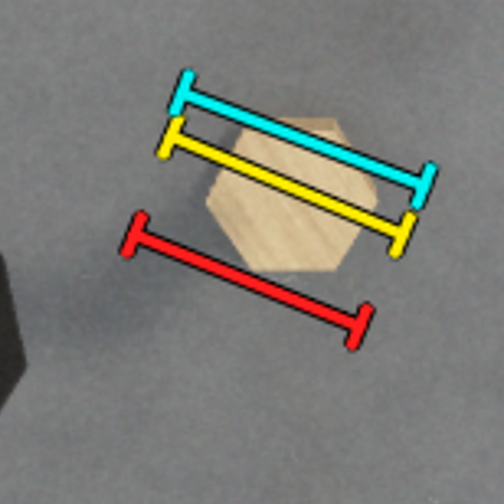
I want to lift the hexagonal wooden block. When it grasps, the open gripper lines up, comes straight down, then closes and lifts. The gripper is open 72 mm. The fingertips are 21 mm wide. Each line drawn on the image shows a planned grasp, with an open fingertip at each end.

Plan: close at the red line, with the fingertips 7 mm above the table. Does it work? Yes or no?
No
